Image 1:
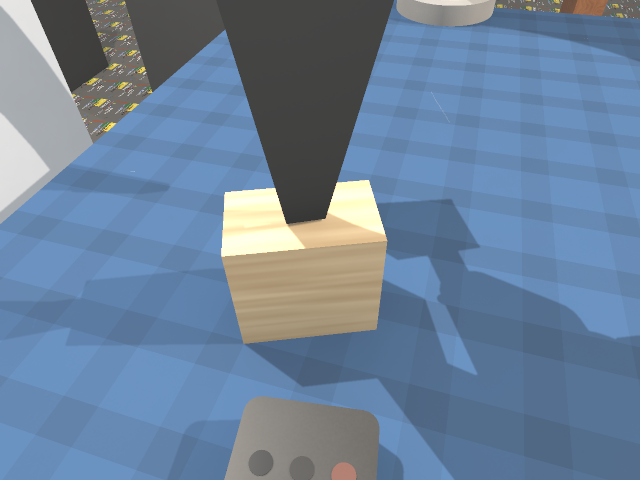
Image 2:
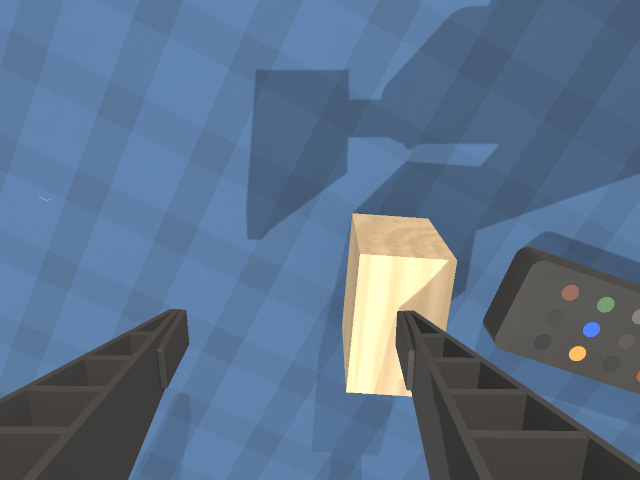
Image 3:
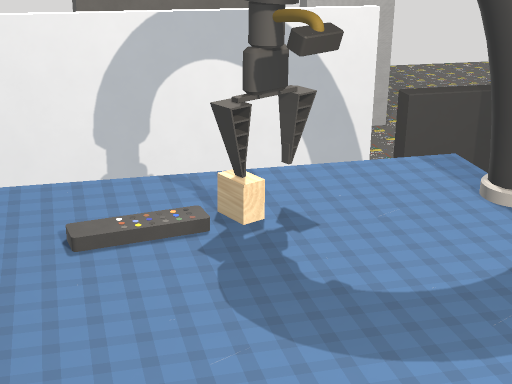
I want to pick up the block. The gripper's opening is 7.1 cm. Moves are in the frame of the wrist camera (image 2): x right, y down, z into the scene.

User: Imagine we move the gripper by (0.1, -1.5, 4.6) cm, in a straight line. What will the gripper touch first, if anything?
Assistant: The block
